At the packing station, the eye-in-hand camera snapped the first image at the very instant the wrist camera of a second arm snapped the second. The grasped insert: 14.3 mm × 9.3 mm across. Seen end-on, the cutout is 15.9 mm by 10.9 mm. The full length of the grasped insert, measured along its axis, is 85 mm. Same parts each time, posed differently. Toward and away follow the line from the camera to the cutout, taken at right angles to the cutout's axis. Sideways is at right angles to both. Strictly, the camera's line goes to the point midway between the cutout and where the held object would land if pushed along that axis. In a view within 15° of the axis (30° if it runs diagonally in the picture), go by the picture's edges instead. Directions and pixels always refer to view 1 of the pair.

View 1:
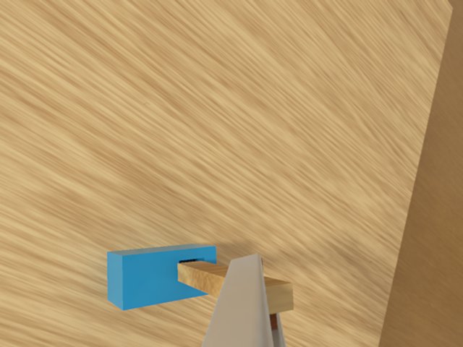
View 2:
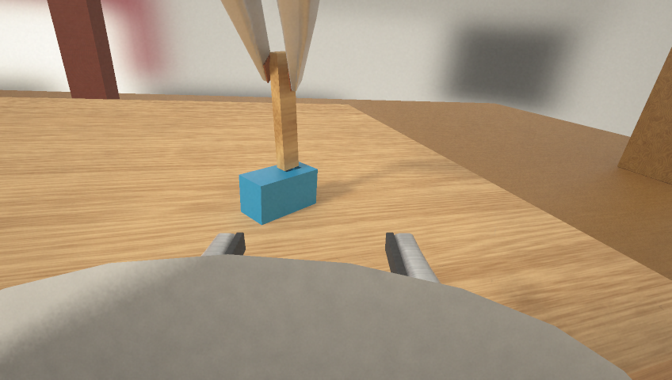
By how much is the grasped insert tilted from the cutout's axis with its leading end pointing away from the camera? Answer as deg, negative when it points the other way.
5
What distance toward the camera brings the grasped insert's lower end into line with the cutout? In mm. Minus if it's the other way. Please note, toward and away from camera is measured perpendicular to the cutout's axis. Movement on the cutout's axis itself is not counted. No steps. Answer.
-2.0
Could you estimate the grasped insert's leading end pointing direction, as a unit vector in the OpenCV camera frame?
[-0.47, 0.12, 0.88]

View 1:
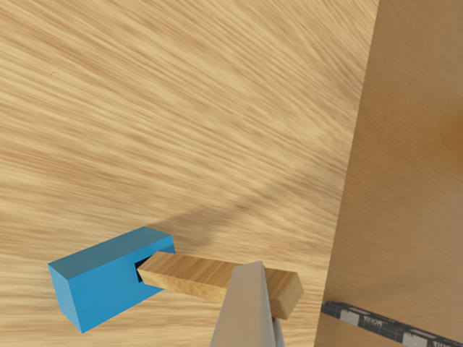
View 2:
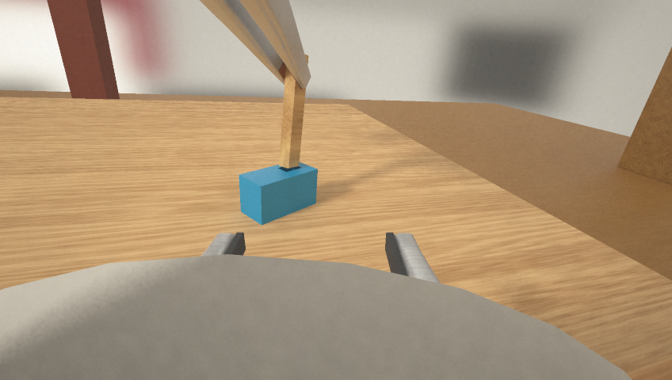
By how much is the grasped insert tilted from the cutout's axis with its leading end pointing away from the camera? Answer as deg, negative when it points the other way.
-3
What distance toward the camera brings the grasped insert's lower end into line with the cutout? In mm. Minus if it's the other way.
-0.6
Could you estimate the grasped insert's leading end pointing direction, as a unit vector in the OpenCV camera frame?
[-0.75, 0.05, 0.66]

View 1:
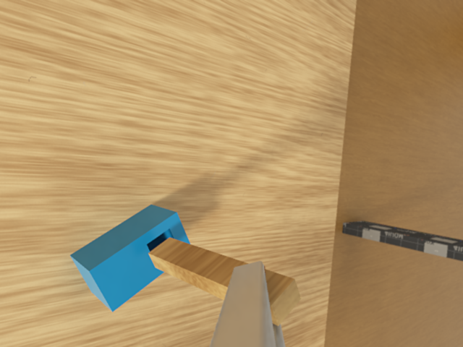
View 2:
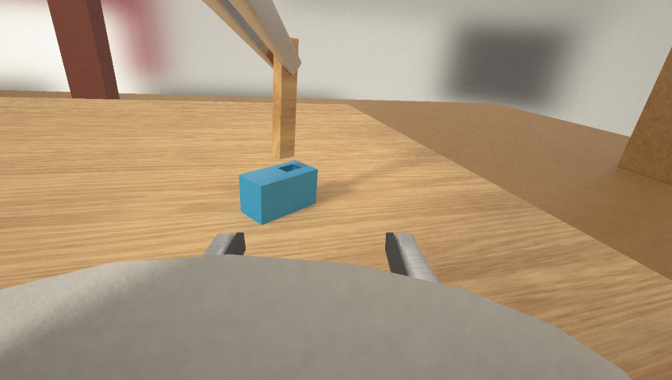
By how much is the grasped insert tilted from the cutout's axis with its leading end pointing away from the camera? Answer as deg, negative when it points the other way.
0
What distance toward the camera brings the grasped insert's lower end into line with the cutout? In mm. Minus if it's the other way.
-4.4
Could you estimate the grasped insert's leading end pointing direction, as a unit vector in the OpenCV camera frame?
[-0.67, -0.05, 0.74]
